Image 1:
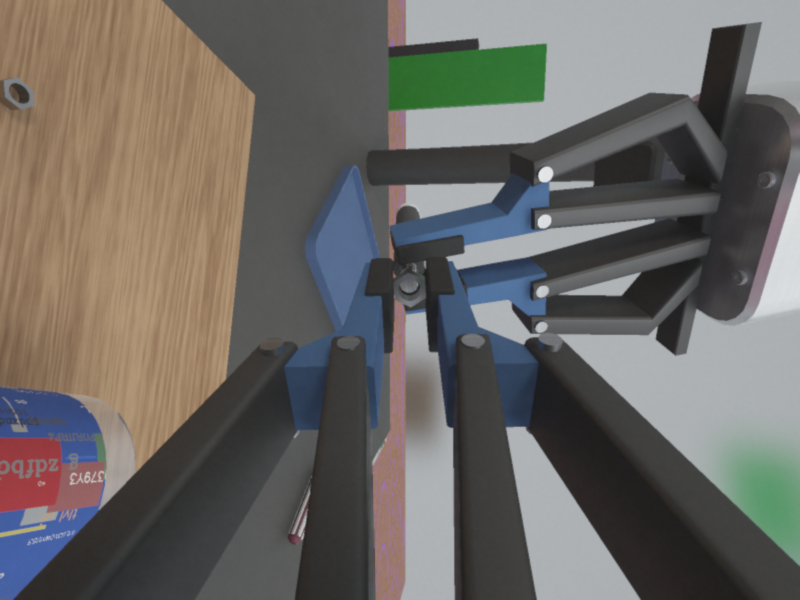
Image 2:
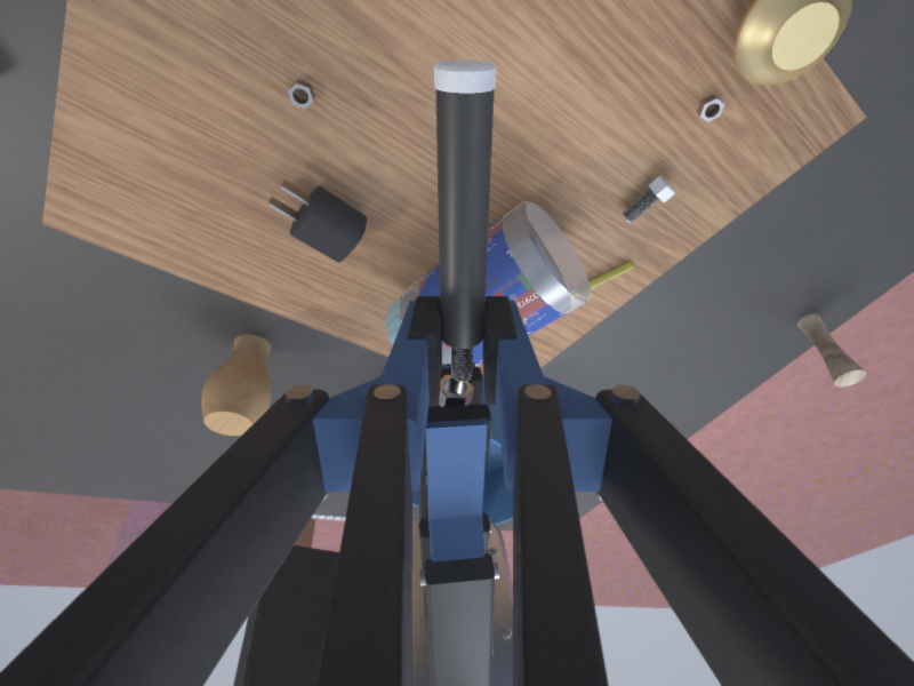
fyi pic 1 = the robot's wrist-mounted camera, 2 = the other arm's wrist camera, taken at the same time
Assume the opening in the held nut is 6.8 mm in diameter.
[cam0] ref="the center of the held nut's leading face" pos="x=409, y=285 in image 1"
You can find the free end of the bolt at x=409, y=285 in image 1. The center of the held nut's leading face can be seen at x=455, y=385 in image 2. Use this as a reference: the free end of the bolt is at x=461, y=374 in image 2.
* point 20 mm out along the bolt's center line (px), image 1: x=409, y=316
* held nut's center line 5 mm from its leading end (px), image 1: x=409, y=290
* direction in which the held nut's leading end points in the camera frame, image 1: [0.00, -0.32, 0.95]
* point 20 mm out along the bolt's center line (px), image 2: x=461, y=425
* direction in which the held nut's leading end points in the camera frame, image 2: [0.17, -0.81, -0.56]
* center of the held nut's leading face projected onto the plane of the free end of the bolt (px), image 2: x=455, y=375
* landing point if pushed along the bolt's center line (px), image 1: x=409, y=280
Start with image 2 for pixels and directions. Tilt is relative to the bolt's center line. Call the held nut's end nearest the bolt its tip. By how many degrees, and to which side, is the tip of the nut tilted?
9° to the right
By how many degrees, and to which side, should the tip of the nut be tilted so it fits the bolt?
9° to the left
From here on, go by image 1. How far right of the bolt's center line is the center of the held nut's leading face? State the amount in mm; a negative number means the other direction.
0.2
